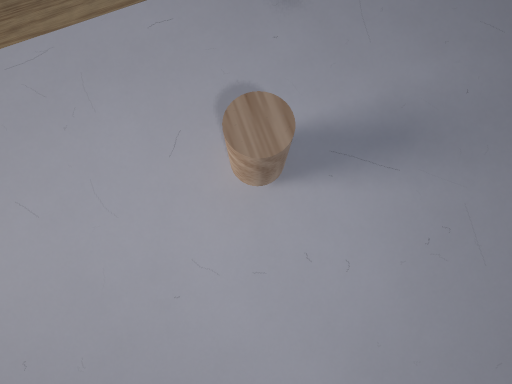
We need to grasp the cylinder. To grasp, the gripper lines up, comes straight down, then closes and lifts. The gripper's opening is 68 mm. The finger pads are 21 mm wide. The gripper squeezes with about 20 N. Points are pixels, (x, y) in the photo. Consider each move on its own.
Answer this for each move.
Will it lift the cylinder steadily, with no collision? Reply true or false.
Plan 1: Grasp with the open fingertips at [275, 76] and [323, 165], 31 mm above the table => false
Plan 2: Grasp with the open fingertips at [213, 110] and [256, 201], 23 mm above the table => true
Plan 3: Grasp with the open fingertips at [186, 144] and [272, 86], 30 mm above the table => false
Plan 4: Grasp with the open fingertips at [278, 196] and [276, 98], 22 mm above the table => true
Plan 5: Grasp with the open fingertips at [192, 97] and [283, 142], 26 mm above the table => false
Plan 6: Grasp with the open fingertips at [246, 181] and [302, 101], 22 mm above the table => true
